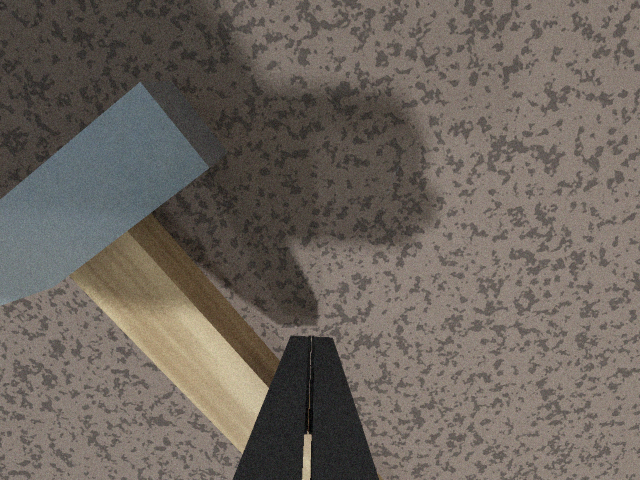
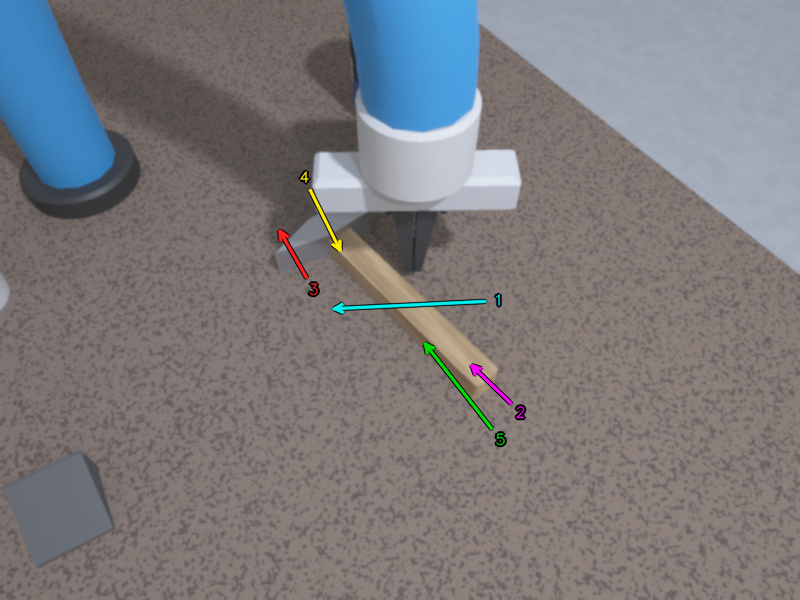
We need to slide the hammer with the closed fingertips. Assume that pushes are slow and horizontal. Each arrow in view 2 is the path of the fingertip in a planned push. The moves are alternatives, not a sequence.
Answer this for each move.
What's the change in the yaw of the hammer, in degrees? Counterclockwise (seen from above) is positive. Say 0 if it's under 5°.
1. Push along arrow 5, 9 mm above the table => 0
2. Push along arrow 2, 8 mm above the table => 0
